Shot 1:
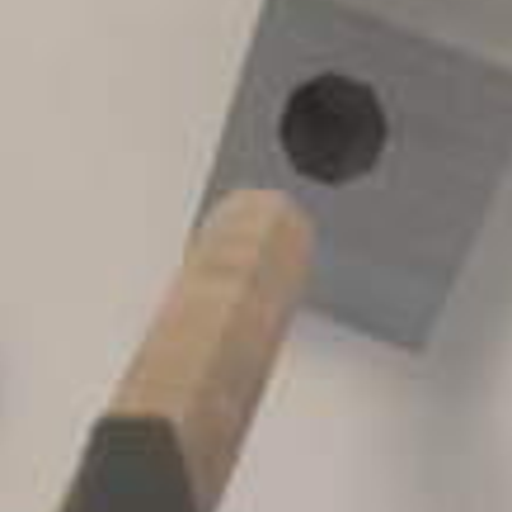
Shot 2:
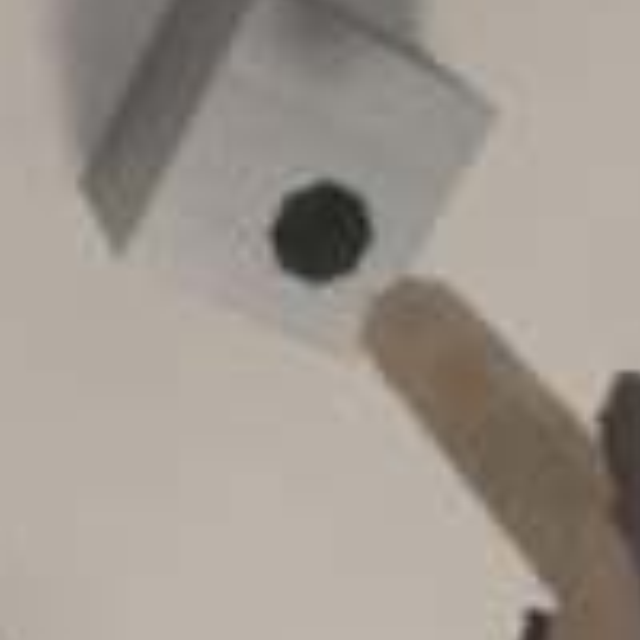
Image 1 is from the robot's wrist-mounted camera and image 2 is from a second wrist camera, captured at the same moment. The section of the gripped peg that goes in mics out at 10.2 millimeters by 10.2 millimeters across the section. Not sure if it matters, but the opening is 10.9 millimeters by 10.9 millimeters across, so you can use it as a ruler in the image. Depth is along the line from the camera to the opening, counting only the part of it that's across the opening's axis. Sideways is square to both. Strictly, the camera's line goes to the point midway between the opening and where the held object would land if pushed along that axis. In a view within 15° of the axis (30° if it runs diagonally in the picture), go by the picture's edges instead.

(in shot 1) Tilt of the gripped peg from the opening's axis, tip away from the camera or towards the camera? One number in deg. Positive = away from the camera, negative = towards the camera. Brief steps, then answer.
If it were straight, the gripped peg would be seen about 27° from end-on
It's seen about 28° from end-on
Its tail end leans 28 - 27 = 1° away from the camera, so its tip points towards the camera
Answer: -1
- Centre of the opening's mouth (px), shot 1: x=332, y=130
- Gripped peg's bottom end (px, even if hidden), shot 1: x=260, y=241
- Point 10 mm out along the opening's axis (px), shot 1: x=314, y=169
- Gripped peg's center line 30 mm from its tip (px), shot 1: x=181, y=414
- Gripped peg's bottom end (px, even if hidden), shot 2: x=412, y=327
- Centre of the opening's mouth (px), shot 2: x=321, y=233
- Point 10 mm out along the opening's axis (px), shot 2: x=347, y=265
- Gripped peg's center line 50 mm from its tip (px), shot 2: x=606, y=553
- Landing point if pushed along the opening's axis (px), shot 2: x=337, y=236
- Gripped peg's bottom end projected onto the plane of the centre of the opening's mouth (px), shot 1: x=315, y=128
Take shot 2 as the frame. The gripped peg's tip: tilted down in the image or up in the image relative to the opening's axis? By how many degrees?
Down, 1 deg
